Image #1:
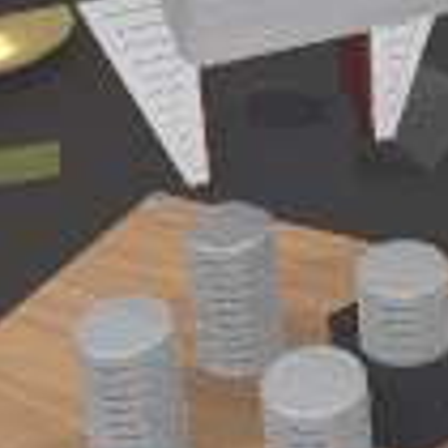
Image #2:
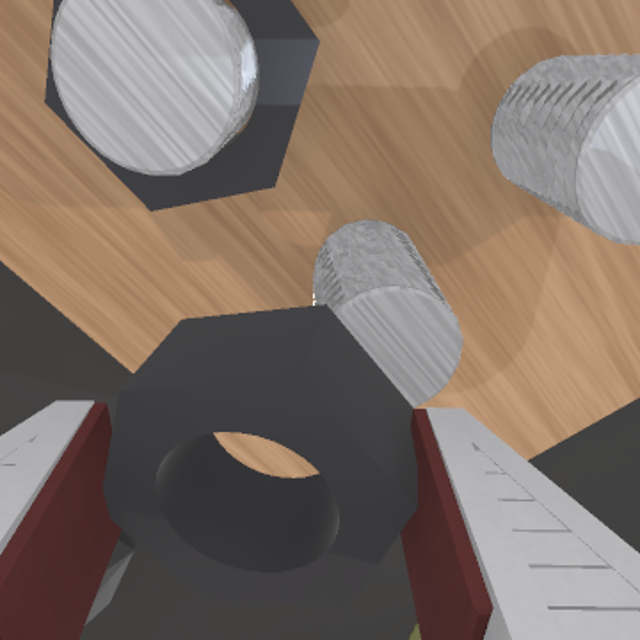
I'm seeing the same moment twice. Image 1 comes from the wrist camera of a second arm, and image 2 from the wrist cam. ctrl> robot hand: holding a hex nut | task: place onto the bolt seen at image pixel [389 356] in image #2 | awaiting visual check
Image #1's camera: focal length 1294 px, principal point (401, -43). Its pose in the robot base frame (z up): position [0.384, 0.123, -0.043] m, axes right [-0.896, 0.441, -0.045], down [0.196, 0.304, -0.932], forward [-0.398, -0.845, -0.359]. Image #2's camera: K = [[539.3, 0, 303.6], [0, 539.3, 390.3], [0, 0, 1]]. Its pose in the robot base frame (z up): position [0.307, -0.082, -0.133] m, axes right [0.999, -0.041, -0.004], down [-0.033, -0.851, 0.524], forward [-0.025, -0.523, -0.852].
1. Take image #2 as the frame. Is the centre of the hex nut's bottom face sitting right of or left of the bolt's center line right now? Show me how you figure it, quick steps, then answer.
Leading end at (279, 419), bolt at (389, 356)
Gap along the axis ≈ 3.4 mm
Pushed straight on, it lands at (280, 405)
Its miss has a component of 112.6 px left
Scale that way ≈ 7.3 px/mm
Offset = 112.6 / 7.3 = 15.4 mm
Answer: Left
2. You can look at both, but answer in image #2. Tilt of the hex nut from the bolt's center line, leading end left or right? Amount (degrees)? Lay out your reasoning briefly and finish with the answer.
Leading end at (279, 419)
10 mm back along its center line: (261, 467)
If it were straight, that would be at (275, 466)
The difference has a component of 14.8 px left
At about 8.27 px/mm, that's 14.8 / 8.27 = 1.8 mm
Its rear end leans asin(1.8 / 10) = 10° that way, so its leading end points right
Answer: 10° right
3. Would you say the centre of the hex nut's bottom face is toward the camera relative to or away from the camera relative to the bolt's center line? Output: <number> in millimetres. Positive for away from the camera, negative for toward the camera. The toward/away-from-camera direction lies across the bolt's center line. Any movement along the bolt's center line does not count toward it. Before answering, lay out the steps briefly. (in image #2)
Image #2: leading end at (279, 419), bolt at (389, 356)
Image #1: leading end at (278, 177), bolt at (227, 223)
Let g be the gap along the axis, d the offset away from image #2's camera, and s the offset to the right in image #2
s ≈ -15.4 mm
In image #2 it looks 4.2 mm out along the axis: 0.49 g + 0.85 d + 0.19 s = 4.2
In image #1 it looks 8.7 mm out along the axis: 0.85 g + 0.5 d - 0.17 s = 8.7
Solving: g = 3.4 mm, d = 6.4 mm
Answer: 6.4
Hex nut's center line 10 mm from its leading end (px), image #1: (282, 136)
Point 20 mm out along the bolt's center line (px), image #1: (219, 143)
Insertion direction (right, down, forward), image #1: [0.04, 0.93, 0.36]
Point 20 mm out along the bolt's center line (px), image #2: (415, 448)
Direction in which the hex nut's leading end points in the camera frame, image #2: [0.18, -0.53, 0.83]
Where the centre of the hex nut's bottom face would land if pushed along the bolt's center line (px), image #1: (279, 190)
